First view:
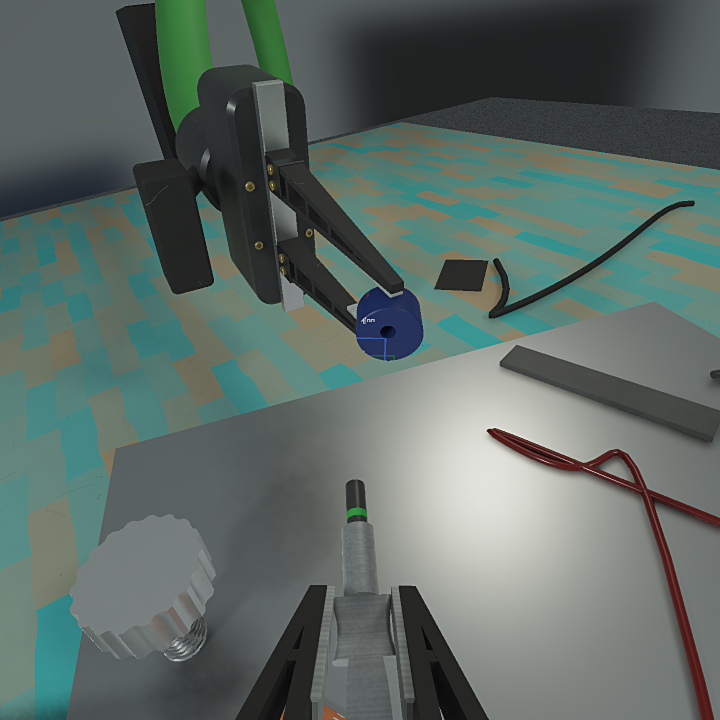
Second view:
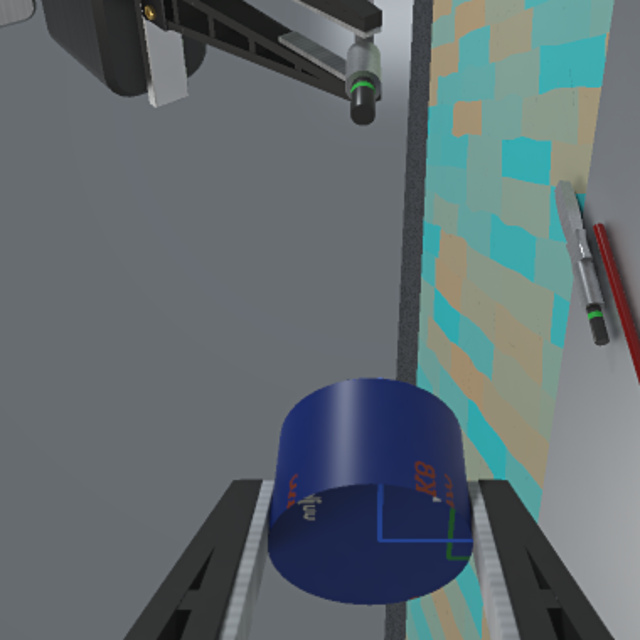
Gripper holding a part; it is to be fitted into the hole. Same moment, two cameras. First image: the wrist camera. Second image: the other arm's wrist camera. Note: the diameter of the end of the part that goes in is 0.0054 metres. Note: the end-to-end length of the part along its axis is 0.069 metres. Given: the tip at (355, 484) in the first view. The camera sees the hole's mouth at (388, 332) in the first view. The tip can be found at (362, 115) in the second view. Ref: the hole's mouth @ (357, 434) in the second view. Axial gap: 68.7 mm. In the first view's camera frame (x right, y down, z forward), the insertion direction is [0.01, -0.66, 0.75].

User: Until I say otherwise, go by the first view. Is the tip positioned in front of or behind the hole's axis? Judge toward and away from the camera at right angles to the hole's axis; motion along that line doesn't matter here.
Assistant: In front
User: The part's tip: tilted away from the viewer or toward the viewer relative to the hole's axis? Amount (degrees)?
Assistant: 0°
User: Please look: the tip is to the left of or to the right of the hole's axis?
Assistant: Left
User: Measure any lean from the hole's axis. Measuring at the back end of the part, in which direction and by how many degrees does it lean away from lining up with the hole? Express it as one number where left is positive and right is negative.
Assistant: -4°
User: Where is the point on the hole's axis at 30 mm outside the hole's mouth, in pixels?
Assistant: (391, 387)
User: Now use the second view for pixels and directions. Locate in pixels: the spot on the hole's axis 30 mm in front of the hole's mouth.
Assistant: (361, 286)
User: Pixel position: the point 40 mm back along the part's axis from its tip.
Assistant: (363, 42)
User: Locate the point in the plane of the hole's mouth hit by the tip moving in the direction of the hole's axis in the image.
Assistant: (355, 379)
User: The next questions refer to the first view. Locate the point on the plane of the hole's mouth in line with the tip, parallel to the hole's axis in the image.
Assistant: (357, 331)
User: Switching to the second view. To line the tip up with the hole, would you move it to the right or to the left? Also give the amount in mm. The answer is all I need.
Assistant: Right, 1 mm
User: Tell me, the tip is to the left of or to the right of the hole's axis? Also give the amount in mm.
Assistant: Left, 1 mm
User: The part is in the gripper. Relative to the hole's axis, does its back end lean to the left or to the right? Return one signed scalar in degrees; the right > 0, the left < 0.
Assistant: 0
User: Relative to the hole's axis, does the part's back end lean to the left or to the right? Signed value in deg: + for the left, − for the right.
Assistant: 0
